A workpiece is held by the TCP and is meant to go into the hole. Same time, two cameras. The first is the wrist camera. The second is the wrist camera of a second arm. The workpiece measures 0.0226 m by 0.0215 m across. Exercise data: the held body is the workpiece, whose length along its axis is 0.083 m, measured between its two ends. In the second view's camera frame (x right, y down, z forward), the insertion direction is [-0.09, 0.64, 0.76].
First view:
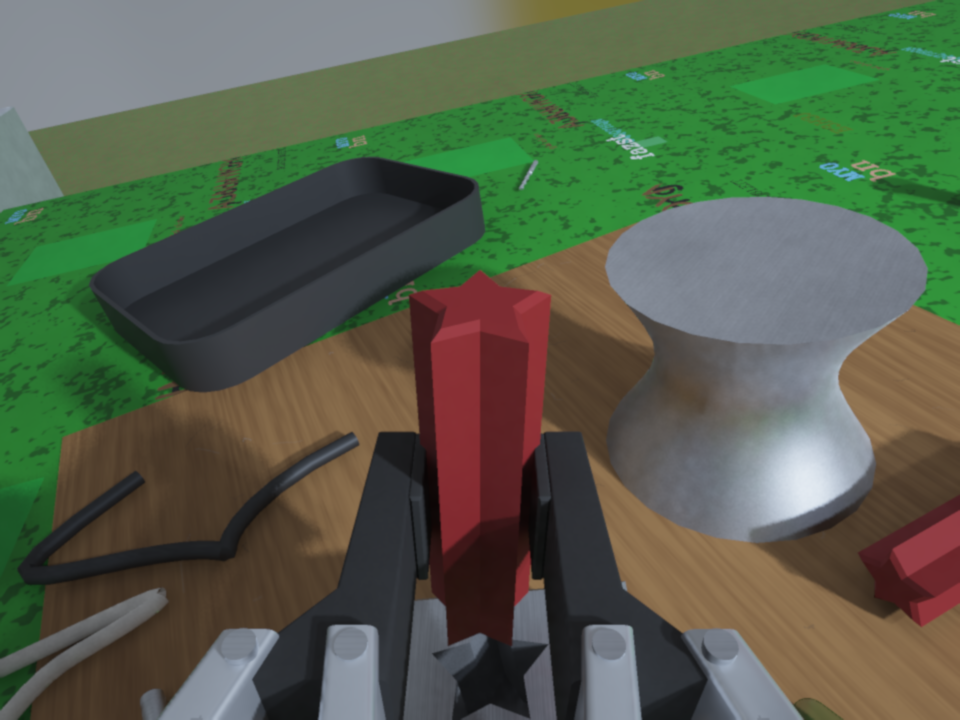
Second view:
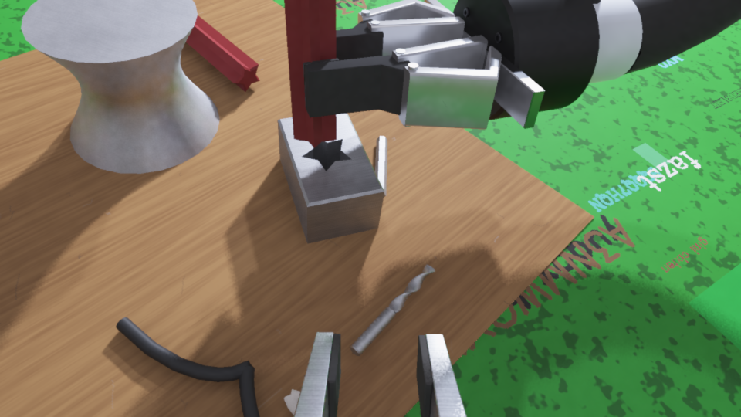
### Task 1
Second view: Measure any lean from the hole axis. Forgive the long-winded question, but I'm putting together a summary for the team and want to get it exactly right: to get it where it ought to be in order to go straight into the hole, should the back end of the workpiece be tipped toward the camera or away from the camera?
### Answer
Toward
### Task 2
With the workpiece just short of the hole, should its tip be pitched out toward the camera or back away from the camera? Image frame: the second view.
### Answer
Back away from the camera
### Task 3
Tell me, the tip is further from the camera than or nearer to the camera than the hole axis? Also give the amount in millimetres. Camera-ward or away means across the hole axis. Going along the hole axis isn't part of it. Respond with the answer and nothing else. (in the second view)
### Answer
2 mm nearer
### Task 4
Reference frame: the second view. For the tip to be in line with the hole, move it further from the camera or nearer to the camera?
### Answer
Further
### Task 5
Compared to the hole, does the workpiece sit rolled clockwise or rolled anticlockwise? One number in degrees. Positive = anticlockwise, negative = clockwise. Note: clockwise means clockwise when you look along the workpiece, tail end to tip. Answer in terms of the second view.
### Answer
0
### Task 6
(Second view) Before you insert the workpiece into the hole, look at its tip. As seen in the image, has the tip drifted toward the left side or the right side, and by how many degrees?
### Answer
The right side, 2 degrees
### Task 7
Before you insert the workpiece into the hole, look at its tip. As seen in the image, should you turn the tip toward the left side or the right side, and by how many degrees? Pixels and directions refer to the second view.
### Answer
The left side, 2 degrees
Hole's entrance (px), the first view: (489, 667)
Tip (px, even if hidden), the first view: (479, 609)
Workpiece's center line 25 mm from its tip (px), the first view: (479, 540)
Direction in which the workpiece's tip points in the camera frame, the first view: [0.00, 0.80, 0.60]
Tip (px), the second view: (315, 137)
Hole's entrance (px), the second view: (327, 152)
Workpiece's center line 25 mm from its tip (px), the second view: (314, 96)
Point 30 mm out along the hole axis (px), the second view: (328, 110)
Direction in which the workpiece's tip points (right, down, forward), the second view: [-0.04, 0.74, 0.67]
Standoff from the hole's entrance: 13 mm
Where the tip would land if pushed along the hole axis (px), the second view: (315, 154)
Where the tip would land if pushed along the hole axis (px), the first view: (488, 639)
